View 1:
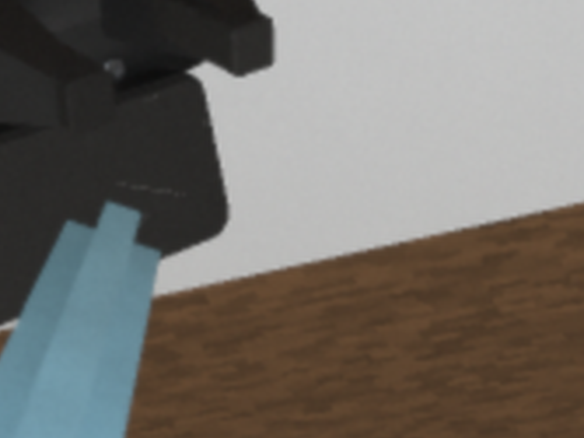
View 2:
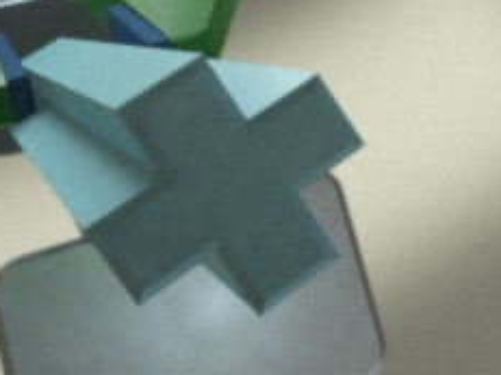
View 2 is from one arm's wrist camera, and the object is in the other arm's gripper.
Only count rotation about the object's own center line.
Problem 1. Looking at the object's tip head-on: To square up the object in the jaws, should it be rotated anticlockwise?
No

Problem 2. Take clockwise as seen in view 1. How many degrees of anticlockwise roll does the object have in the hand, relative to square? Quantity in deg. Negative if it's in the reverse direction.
-19.5
